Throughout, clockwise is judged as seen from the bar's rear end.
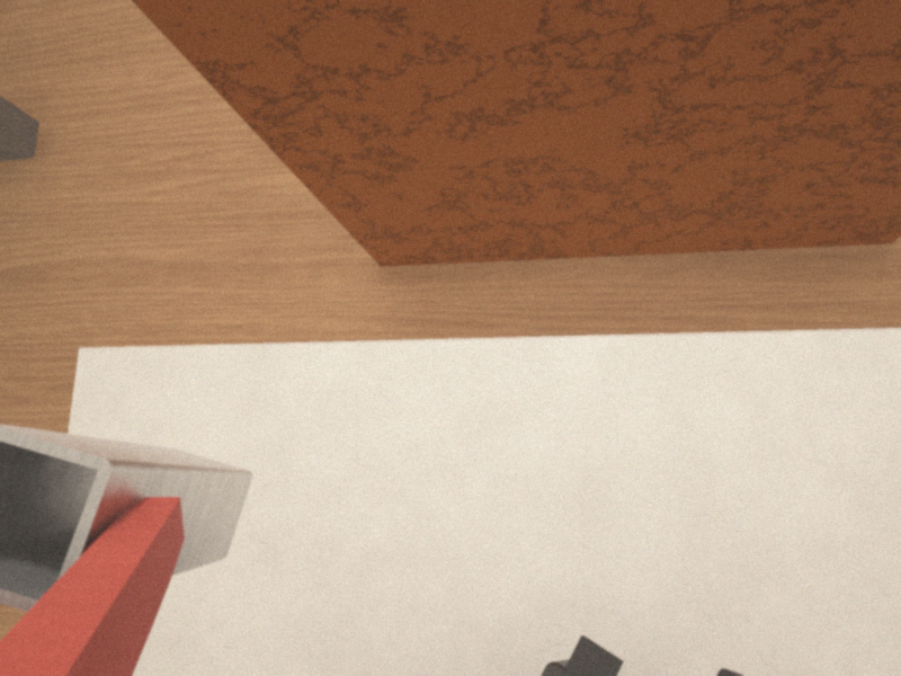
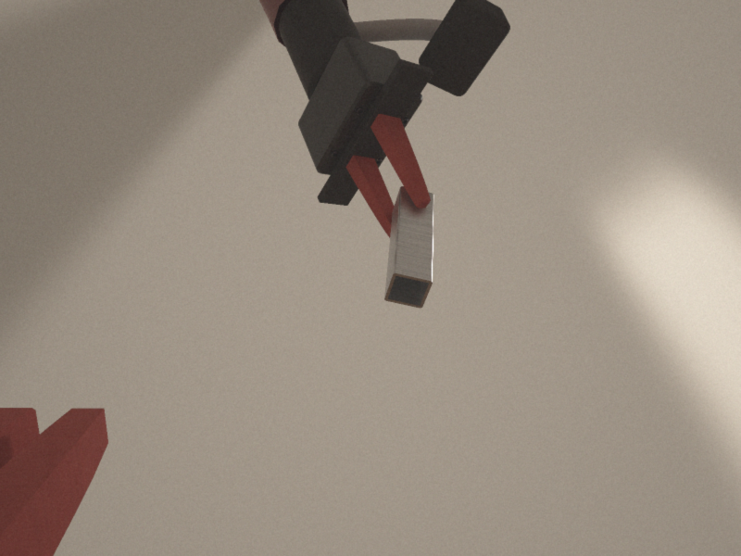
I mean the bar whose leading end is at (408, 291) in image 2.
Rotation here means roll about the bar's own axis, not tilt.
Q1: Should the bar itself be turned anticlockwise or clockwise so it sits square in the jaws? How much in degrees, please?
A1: 16 degrees anticlockwise
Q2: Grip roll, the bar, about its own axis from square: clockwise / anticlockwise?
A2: Clockwise
